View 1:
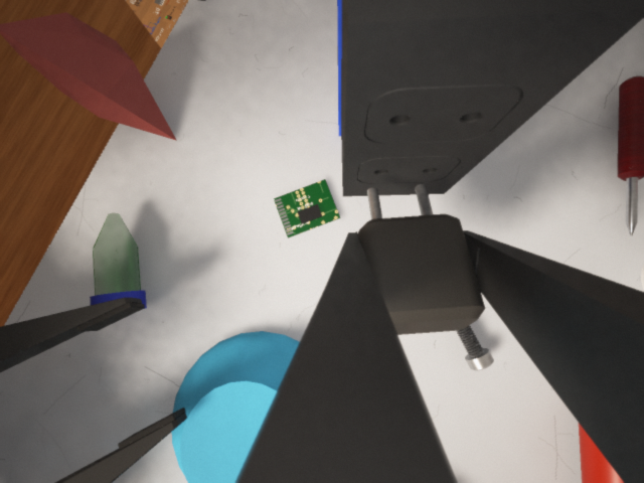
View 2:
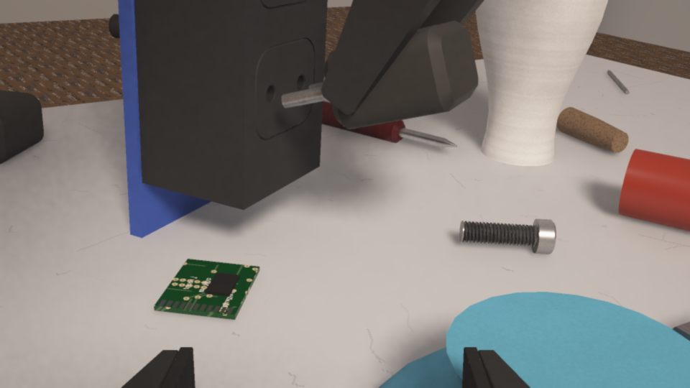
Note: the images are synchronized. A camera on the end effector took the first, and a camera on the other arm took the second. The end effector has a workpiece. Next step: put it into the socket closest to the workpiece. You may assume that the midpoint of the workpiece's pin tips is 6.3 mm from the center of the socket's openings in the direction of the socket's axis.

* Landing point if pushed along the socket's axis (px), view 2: [280, 93]
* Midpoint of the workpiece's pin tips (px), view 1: [396, 188]
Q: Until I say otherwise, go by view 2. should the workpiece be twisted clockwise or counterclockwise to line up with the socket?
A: counterclockwise
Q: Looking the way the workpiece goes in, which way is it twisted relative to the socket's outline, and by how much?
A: Clockwise, 1.8°
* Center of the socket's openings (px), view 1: [405, 171]
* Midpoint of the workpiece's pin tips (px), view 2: [297, 96]
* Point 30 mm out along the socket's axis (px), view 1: [408, 247]
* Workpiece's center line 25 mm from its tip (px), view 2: [367, 81]
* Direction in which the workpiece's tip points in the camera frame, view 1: [-0.07, -0.89, 0.45]
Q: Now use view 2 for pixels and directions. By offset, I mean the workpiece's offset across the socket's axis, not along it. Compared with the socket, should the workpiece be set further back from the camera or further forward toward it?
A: Further back
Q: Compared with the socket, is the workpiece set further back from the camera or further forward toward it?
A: Further forward
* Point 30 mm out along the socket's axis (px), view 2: [369, 103]
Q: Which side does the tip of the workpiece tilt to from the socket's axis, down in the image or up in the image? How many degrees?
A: 19.5 degrees down
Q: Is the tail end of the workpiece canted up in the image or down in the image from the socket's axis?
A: Up
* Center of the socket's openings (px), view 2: [286, 88]
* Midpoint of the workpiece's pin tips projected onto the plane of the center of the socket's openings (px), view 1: [395, 172]
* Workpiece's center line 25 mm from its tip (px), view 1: [407, 244]
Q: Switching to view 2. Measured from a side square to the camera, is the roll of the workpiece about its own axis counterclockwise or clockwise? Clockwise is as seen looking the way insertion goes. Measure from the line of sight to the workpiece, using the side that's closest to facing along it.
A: Counterclockwise
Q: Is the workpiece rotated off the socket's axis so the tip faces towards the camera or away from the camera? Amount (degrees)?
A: 1.7 degrees away
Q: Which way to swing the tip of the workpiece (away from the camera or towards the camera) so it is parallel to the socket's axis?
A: Towards
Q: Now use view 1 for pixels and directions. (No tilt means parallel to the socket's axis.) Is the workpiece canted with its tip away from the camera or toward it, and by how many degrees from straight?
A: Tip away from the camera, 18.2°
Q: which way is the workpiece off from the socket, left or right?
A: left
